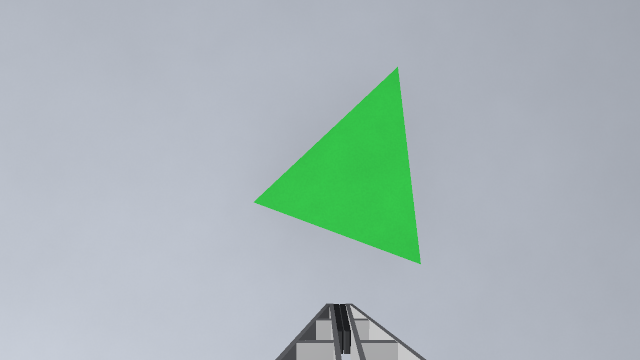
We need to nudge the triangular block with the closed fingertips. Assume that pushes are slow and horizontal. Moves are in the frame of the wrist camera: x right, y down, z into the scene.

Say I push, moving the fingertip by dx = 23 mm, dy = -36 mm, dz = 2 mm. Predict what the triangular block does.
It slides, and turns counterclockwise by about 20° (seen from above).

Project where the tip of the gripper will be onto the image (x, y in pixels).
[391, 229]

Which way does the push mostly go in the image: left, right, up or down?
up

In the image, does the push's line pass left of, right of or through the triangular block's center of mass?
Right of it
